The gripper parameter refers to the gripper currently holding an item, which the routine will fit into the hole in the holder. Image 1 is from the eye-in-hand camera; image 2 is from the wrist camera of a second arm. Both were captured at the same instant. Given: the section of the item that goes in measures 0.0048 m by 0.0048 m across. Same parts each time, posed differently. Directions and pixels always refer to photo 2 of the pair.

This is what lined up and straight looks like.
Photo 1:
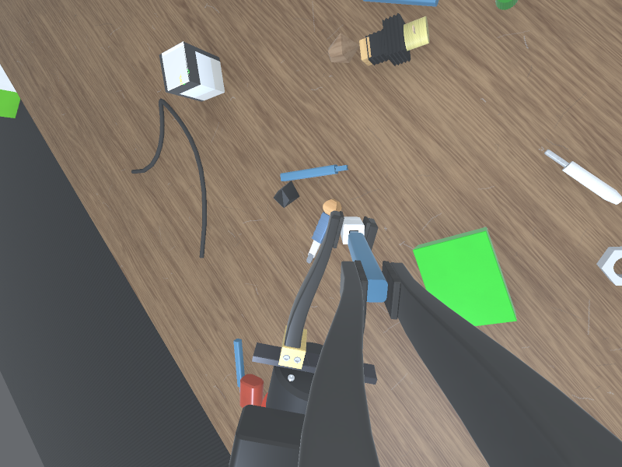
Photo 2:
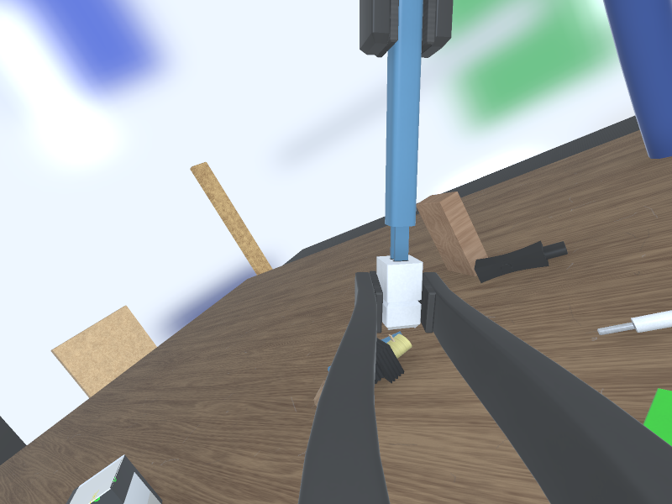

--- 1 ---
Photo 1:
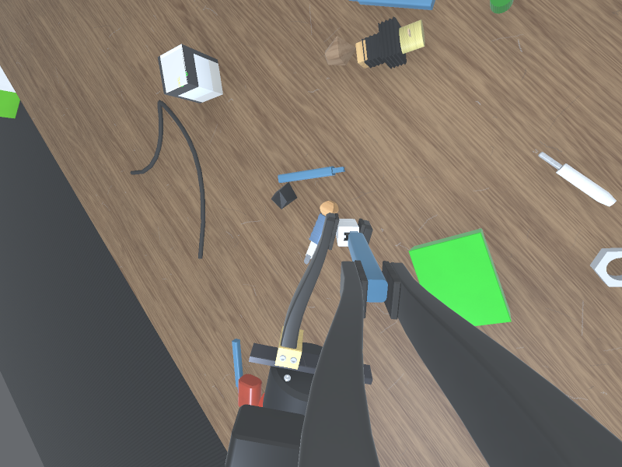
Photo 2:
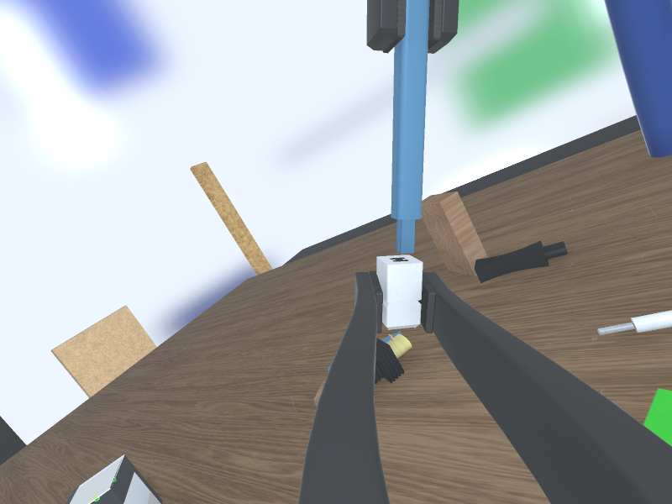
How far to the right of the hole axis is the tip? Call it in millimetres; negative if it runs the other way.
+2.0

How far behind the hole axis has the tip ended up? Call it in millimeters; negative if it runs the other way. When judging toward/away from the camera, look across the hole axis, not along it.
+2.8

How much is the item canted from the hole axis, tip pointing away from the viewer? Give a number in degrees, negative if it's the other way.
0

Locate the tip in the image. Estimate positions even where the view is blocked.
[404, 252]

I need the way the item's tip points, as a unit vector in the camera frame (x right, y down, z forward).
[0.01, 0.98, 0.21]

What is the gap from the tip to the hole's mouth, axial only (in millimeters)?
2.2

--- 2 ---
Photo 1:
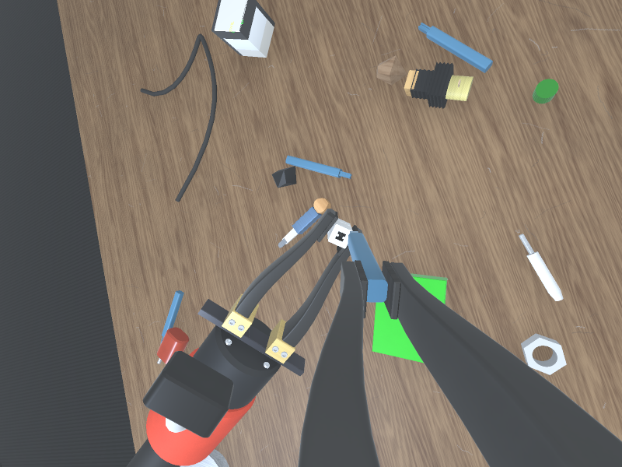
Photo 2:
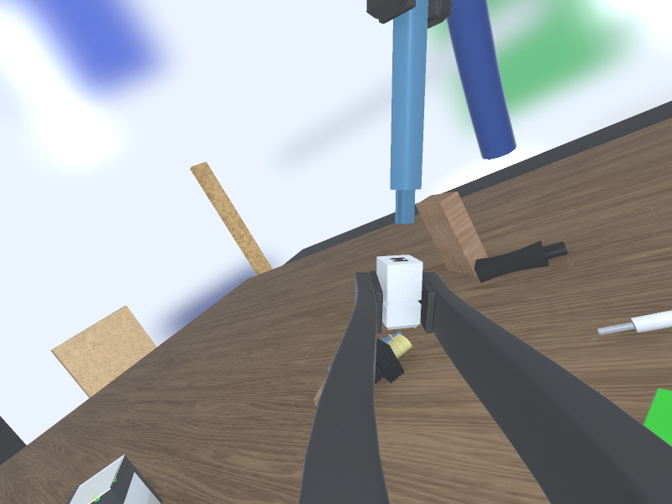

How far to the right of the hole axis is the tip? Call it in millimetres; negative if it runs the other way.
+1.6

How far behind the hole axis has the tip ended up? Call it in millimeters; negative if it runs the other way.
+8.2

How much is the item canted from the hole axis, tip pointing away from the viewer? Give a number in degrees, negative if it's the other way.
0

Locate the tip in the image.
[404, 223]

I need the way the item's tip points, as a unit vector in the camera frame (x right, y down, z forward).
[0.01, 0.98, 0.21]

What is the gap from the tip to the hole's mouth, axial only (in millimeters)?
11.8

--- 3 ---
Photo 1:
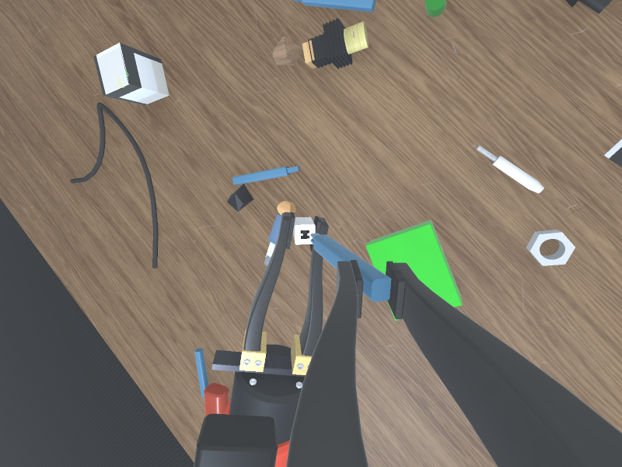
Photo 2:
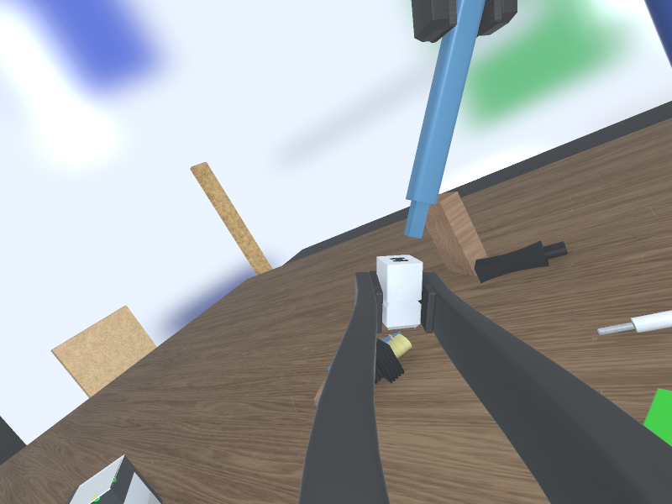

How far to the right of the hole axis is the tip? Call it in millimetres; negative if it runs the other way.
+4.3

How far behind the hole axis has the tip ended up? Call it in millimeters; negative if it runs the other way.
+2.1

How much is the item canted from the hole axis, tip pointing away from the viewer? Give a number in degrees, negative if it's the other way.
-5

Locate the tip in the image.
[412, 236]

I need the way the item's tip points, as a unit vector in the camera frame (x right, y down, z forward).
[-0.19, 0.97, 0.17]

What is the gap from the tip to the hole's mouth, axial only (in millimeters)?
7.9

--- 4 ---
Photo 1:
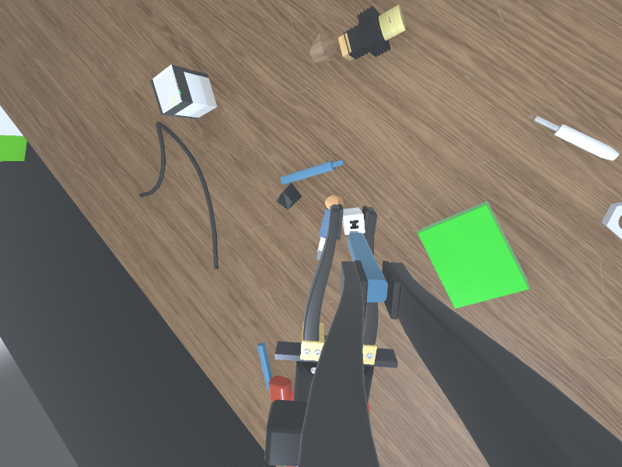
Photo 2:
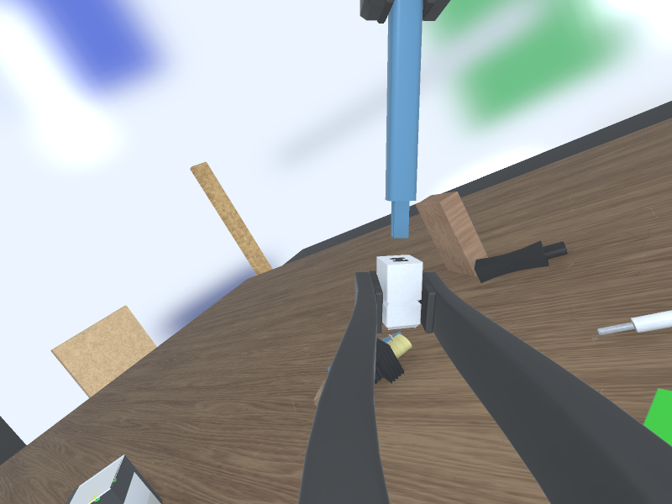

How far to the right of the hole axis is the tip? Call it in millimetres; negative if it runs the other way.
-0.1

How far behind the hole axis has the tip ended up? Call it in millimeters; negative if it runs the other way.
-4.4

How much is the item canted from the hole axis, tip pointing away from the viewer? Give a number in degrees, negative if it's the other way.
0

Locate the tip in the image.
[399, 236]

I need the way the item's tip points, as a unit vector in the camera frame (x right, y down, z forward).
[0.01, 0.98, 0.21]

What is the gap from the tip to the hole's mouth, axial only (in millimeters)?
8.8
